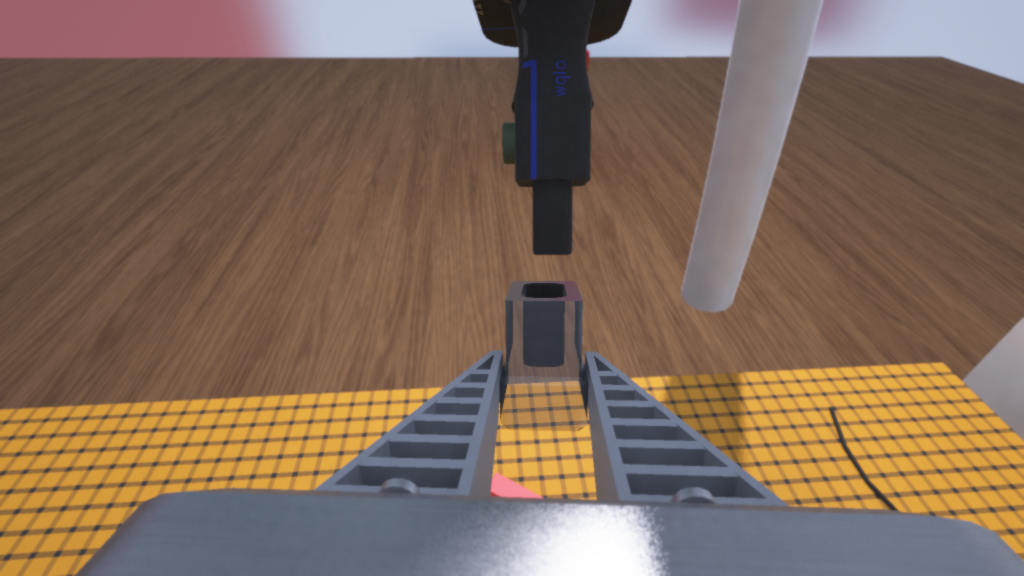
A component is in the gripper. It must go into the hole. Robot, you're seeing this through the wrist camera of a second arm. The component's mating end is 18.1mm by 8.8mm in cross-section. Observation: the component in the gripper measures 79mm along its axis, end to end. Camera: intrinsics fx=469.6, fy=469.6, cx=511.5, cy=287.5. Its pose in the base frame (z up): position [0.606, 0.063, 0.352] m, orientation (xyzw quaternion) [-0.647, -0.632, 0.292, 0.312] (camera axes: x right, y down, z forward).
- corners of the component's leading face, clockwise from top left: (534, 250), (567, 250), (571, 254), (533, 255)

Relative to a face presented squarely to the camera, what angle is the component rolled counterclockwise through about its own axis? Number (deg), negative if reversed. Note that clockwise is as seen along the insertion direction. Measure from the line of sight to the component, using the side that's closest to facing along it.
1

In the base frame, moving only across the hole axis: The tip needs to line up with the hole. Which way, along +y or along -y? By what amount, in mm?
1.8 mm -y
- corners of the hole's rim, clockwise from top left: (525, 283), (562, 283), (565, 297), (522, 297)

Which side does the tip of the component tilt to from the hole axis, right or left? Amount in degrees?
0 degrees
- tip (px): (551, 252)

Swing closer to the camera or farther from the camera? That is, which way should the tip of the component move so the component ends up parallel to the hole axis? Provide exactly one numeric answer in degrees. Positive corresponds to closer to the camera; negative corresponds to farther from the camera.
-3

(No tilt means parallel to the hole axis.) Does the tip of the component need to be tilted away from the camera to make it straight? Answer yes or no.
yes
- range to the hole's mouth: 11.4 cm

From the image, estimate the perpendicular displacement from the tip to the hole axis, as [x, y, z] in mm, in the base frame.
[-0.8, -1.8, -0.5]
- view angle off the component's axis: 87 degrees

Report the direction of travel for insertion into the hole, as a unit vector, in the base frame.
[0.49, 0.01, -0.87]

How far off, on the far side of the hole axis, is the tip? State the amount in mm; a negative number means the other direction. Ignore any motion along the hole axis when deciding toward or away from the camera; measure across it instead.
-0.8
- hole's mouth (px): (543, 289)
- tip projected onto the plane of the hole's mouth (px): (551, 290)
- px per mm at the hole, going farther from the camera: 0.8
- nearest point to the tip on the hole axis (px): (543, 252)
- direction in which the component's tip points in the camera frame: [0.01, 0.99, 0.13]
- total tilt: 3 degrees
